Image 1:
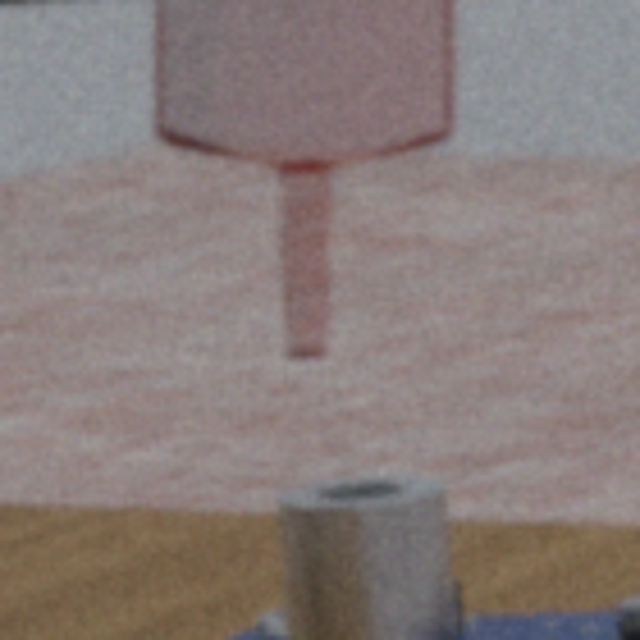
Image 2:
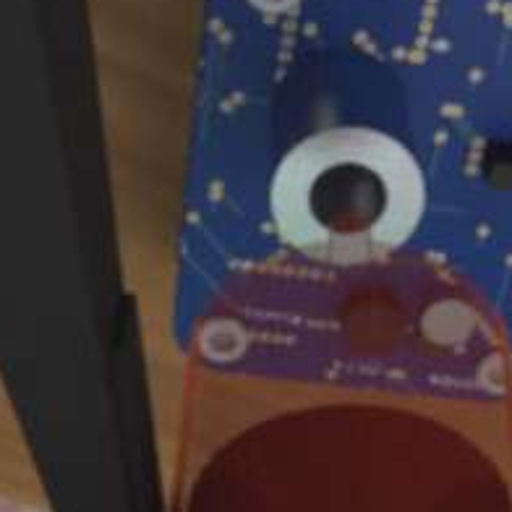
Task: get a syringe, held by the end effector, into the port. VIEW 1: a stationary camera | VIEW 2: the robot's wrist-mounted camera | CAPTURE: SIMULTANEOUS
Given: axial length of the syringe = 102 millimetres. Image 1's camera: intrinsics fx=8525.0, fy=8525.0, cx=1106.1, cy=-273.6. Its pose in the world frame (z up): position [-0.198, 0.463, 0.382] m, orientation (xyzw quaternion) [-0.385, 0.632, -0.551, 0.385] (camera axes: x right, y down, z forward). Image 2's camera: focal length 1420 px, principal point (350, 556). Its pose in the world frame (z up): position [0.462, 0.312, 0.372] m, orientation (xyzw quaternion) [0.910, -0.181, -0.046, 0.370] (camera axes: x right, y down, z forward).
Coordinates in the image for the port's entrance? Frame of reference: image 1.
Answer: (362, 491)

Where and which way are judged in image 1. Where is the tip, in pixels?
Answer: (306, 355)

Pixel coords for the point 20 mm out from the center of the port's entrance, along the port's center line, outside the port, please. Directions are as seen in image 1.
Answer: (344, 244)

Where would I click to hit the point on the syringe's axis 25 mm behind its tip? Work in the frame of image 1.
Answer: (304, 46)

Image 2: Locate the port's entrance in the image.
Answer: (347, 198)

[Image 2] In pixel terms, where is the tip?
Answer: (350, 230)

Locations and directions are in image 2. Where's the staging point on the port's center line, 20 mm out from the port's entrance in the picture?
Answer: (360, 328)

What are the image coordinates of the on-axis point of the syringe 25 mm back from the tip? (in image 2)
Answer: (350, 440)

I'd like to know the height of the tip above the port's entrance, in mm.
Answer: 11 mm

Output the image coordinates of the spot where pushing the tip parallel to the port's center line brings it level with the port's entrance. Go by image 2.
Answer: (343, 161)

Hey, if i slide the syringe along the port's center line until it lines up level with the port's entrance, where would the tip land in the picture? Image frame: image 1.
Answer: (316, 495)

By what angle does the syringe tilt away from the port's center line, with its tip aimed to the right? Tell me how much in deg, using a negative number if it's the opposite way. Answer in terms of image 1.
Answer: -4

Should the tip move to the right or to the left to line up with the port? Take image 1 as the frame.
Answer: Right

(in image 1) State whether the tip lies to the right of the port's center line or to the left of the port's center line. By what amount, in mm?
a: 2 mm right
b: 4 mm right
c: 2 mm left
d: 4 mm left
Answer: d

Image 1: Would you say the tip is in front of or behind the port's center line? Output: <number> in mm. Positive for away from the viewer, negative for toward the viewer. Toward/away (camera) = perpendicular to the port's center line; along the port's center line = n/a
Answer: 0

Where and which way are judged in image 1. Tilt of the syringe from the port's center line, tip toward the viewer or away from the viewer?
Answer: Away
